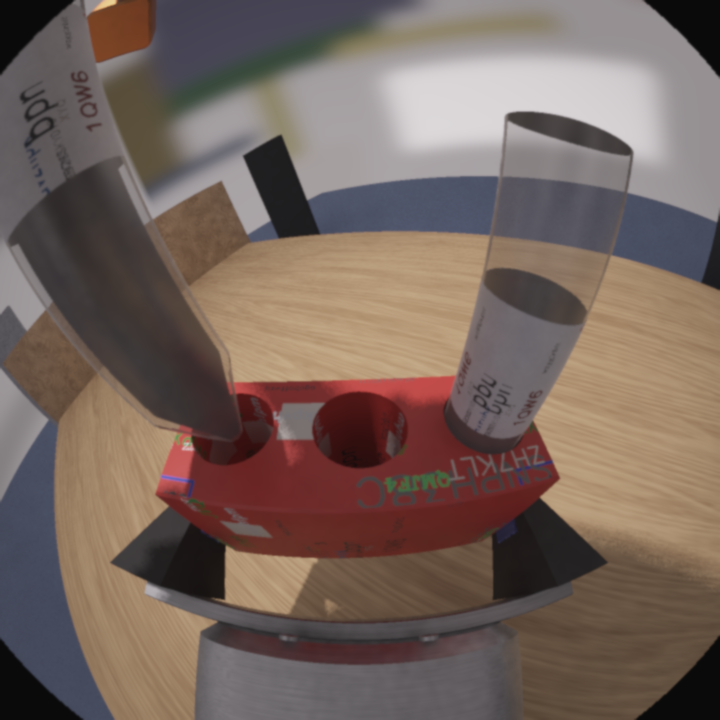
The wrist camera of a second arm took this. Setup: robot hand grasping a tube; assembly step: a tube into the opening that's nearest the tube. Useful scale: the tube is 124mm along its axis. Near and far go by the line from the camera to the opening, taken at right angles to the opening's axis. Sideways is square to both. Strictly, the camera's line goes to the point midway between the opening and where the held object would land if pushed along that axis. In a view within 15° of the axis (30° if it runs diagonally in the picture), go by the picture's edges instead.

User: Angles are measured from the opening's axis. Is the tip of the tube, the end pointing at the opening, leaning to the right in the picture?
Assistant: Yes
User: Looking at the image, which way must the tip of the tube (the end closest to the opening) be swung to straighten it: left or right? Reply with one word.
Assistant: left
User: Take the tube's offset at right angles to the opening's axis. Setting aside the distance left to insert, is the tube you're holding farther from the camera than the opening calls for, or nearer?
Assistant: Nearer
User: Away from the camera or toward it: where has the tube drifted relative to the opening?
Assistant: Toward it
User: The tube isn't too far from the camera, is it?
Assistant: No, it isn't.
